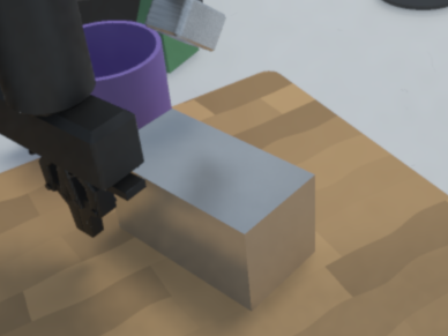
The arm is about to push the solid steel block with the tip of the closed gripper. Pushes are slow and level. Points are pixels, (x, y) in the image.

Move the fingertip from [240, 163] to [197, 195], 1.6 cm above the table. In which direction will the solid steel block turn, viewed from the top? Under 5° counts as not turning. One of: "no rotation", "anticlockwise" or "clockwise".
anticlockwise

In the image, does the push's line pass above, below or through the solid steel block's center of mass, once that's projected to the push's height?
Above it

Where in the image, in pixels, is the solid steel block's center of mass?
[209, 203]

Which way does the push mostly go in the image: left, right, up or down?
left
